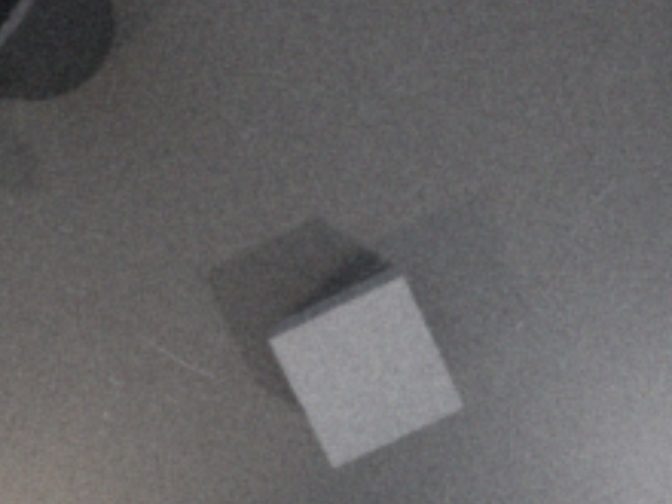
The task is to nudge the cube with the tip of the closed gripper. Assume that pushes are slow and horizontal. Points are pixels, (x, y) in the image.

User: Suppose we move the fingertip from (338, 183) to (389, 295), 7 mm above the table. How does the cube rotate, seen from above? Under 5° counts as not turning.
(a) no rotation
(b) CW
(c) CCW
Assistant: b
